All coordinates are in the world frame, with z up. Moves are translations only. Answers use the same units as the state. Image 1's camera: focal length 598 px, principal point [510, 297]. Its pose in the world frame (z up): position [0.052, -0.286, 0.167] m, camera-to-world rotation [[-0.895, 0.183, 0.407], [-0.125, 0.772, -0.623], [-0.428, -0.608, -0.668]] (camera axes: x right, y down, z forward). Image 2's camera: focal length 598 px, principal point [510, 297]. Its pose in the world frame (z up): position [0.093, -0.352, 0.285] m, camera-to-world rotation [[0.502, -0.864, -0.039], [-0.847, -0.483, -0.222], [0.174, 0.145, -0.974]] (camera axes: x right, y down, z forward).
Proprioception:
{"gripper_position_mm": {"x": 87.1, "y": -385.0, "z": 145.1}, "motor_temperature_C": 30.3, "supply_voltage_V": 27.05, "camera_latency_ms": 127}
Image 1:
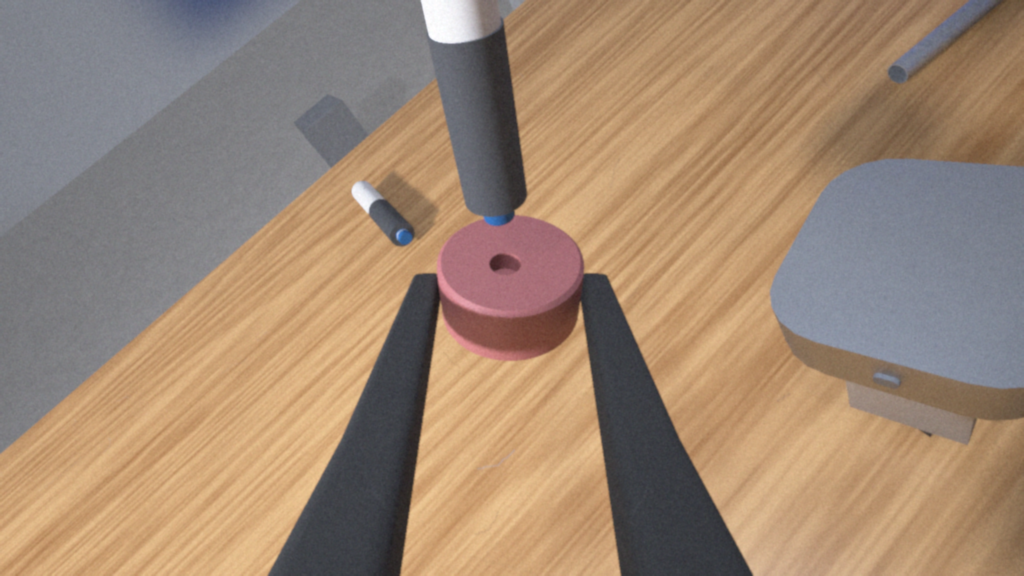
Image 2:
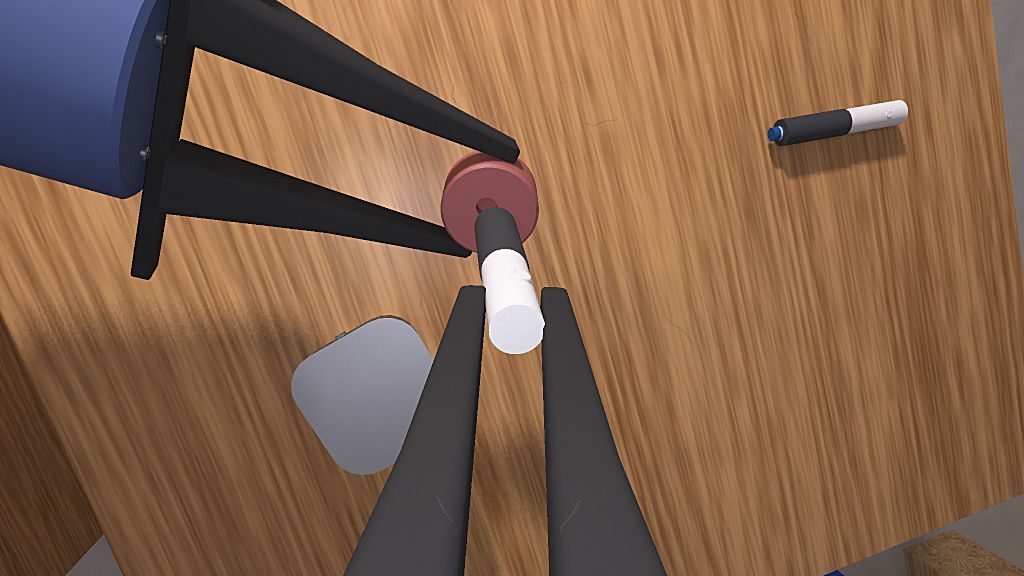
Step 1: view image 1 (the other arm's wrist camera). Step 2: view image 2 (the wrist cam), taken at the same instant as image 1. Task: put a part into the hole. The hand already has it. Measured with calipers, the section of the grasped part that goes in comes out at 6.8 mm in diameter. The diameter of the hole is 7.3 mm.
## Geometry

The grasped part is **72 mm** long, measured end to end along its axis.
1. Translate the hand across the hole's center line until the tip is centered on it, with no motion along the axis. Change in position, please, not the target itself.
{"x": -1.4, "y": 2.2, "z": -0.5}
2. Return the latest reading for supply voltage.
27.05 V
